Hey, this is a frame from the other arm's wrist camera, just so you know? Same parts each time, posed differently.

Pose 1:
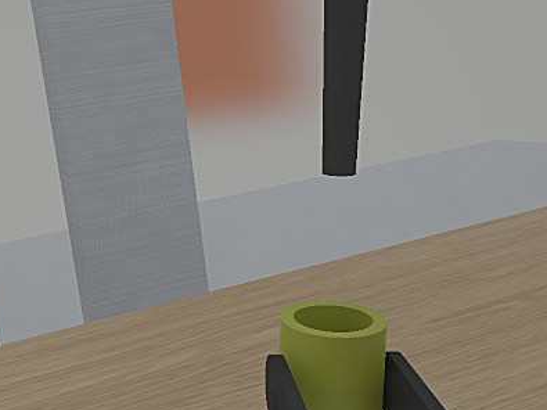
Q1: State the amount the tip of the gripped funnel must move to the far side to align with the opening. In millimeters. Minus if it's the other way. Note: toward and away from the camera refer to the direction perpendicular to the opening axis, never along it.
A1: 0.0
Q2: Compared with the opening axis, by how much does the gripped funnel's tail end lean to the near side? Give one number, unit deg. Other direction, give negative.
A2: 0.0
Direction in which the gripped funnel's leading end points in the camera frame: [0.01, 0.98, 0.22]

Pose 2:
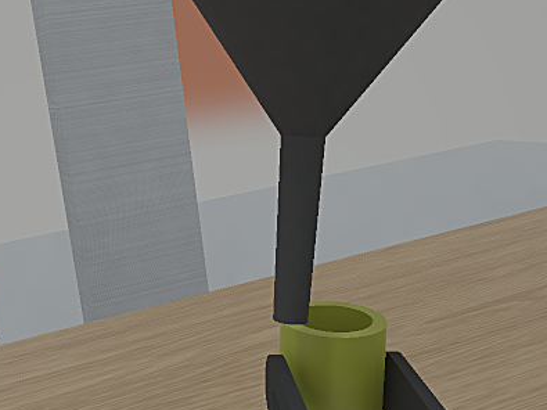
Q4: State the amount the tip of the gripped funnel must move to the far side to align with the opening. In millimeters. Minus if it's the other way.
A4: 11.5
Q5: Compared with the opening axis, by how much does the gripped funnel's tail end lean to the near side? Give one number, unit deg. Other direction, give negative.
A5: -6.0
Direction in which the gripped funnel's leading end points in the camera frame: [-0.05, 0.99, 0.12]

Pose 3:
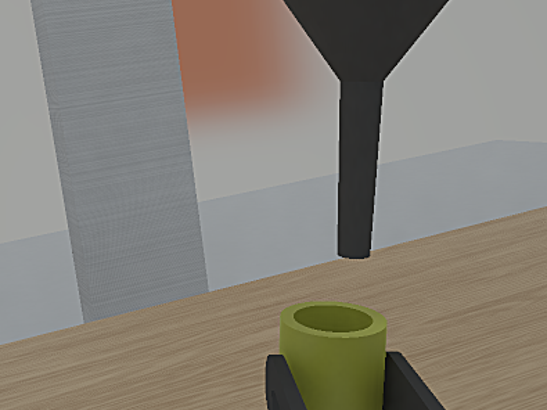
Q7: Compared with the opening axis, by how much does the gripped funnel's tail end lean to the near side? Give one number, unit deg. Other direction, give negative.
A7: -0.1
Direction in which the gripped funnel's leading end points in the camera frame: [0.01, 0.98, 0.21]

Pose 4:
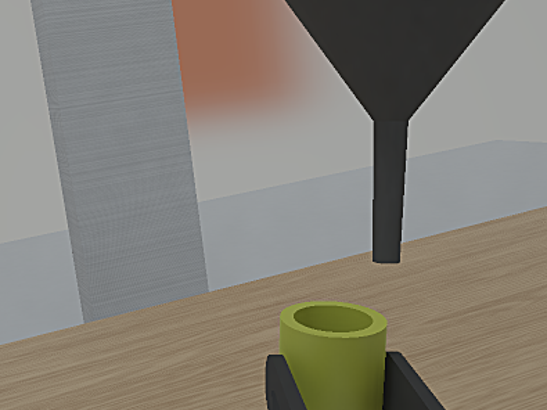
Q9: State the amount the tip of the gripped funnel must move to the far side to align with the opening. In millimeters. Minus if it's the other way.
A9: -29.5
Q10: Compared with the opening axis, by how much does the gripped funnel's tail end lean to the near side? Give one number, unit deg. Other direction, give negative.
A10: -6.0
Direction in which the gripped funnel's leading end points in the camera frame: [0.00, 0.99, 0.11]

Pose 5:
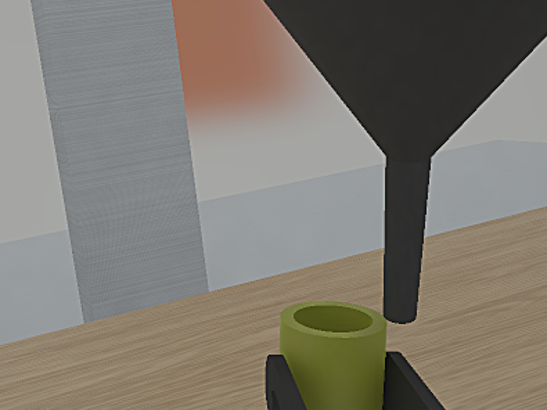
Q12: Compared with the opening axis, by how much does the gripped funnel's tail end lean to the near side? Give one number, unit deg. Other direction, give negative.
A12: 11.7
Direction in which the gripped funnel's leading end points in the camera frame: [0.08, 0.91, 0.40]

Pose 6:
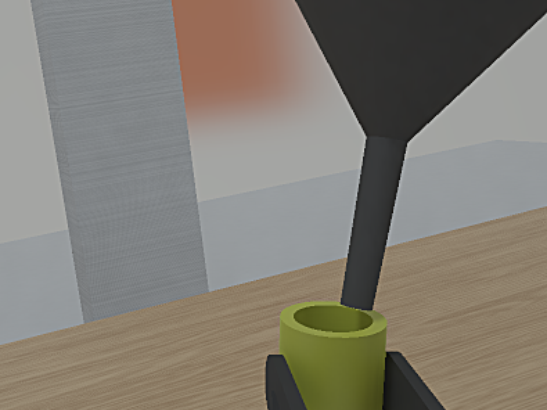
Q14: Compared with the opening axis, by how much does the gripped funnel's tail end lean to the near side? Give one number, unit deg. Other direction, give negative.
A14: -11.8
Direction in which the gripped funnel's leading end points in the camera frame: [-0.17, 0.98, 0.05]

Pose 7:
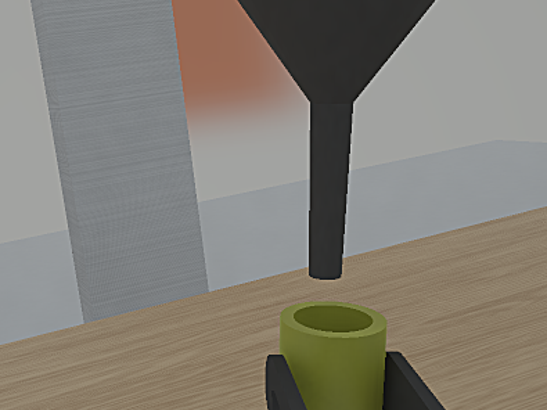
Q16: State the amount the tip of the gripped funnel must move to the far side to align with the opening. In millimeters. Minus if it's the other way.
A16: 1.2
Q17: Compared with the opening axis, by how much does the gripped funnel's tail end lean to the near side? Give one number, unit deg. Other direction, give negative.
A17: -0.2
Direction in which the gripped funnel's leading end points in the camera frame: [0.01, 0.98, 0.21]
